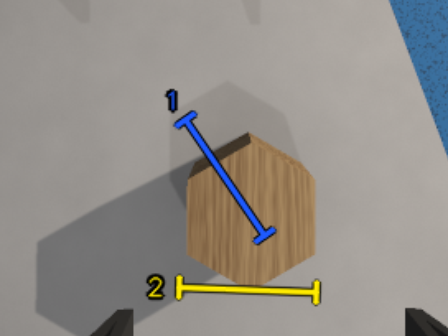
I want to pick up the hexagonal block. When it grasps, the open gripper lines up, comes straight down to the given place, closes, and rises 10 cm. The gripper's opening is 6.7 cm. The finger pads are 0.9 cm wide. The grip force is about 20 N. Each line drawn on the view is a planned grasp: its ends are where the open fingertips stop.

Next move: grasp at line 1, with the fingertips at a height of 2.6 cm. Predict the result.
A finger hits the hexagonal block on the way in.
